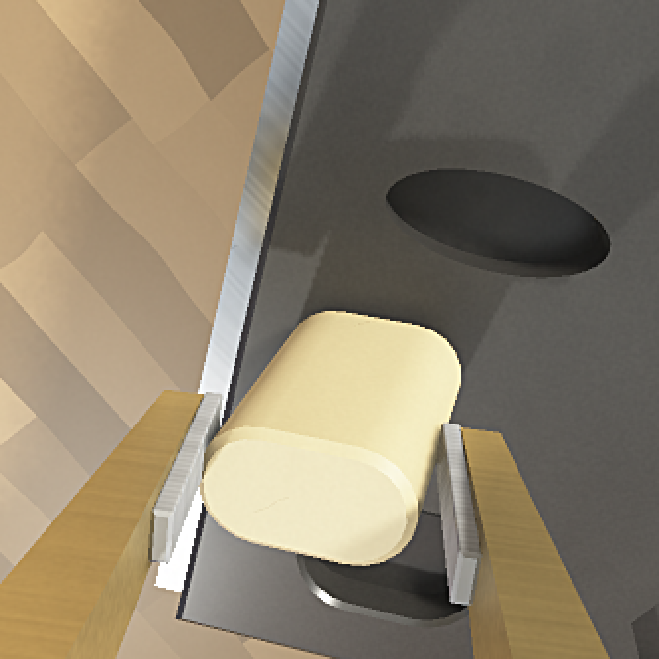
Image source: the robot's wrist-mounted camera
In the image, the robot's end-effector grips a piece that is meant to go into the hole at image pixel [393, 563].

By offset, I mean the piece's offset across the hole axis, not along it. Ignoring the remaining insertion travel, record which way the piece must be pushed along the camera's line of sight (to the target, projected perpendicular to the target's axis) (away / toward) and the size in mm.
Away, 38.0 mm
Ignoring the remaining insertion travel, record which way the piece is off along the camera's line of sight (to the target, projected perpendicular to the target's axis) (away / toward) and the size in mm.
Toward, 38.0 mm
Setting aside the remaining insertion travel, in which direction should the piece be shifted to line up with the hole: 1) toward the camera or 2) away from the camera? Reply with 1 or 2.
2
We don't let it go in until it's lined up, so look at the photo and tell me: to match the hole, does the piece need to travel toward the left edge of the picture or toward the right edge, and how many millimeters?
Toward the right edge, 3.5 mm
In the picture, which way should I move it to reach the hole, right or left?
right
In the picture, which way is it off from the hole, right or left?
left
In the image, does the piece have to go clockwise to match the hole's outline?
Yes.
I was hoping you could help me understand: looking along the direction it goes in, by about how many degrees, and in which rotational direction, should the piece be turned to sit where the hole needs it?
7° clockwise
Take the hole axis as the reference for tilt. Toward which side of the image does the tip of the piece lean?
Right
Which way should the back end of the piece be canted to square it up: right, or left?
It should be canted right.
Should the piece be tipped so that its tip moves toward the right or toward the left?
Its tip should move toward the left.
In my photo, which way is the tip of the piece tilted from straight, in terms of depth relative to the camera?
Toward the camera
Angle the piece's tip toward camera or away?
away
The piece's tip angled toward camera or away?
toward
